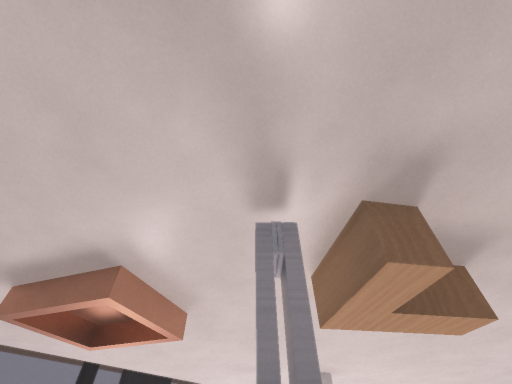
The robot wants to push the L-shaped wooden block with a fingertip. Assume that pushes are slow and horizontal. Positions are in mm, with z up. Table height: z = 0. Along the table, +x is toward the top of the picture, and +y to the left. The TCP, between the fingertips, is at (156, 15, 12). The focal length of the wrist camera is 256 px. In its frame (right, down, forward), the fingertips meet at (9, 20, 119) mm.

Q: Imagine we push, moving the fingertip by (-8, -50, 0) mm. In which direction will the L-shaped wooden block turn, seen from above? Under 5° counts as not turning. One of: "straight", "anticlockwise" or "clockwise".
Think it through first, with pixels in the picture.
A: The push goes from (274, 234) to (375, 243).
In the picture, it goes mostly right.
The center of mass is at (390, 285). Projected to the push's height, it's at (387, 277).
The push's line passes above the center of mass.
Pushing right, above the center of mass, turns it clockwise.
Answer: clockwise

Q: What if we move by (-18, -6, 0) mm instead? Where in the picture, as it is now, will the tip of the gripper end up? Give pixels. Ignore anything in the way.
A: (285, 254)
